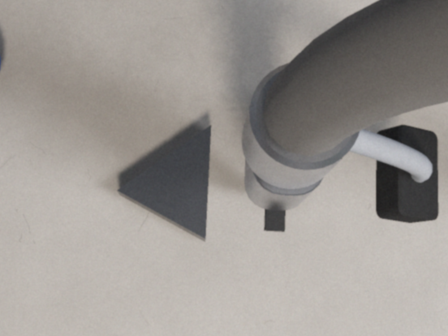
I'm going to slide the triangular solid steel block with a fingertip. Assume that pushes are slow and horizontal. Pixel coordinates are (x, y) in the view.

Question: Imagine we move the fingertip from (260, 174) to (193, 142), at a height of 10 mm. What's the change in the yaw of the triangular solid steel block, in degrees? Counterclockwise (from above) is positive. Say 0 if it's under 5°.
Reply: 21
